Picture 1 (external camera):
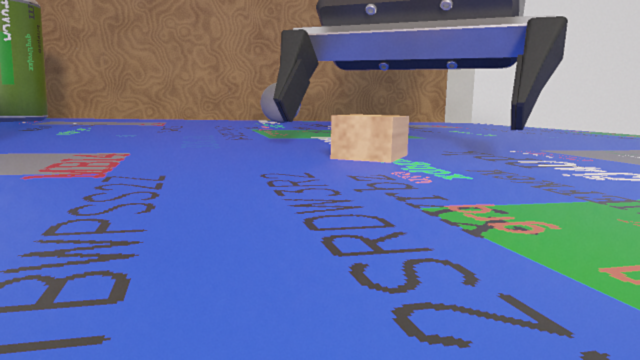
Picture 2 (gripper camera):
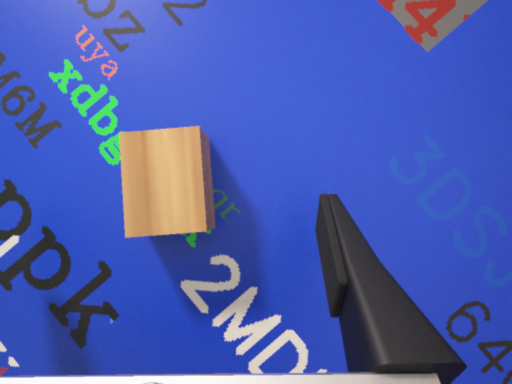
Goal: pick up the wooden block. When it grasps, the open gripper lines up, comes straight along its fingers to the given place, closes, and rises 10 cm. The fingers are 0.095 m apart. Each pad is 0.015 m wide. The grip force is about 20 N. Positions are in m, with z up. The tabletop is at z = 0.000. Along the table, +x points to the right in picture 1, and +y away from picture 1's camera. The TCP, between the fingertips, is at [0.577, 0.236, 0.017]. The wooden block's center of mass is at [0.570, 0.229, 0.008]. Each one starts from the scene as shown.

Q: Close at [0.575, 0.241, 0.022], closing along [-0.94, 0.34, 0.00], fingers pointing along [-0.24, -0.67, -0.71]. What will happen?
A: The fingers miss it, and close on air.

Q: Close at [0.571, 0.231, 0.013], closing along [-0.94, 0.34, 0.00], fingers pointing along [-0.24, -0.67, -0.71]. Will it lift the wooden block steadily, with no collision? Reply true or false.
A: true

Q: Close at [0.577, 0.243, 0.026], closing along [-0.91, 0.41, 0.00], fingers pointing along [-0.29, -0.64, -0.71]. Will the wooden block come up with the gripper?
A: No.

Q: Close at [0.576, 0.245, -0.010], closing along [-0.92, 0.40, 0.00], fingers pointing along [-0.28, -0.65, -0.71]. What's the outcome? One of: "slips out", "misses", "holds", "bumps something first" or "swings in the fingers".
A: bumps something first

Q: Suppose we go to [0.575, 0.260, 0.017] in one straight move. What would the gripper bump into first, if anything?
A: Nothing

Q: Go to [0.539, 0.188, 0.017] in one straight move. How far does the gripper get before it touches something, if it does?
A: All the way
